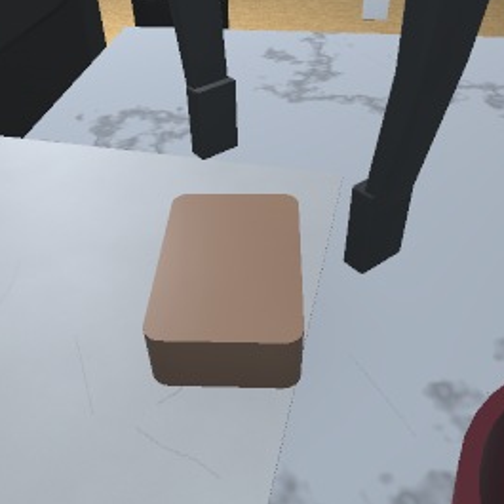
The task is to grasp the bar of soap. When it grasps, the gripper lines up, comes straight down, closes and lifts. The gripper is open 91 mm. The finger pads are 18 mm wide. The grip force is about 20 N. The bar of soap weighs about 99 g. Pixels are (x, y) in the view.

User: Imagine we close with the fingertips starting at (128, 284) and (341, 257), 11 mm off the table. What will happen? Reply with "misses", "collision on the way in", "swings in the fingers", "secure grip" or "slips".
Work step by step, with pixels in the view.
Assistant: Way in: clear.
The fingers overlap it by 15 mm from their tips.
Width at the pads: 60 mm
Once gripped, the pads press on it about 10° from head-on.
Weight: about 99 g
Center of mass: (230, 280), 8 mm horizontally from the middle of where it's gripped
The pads can hold that.
Answer: secure grip
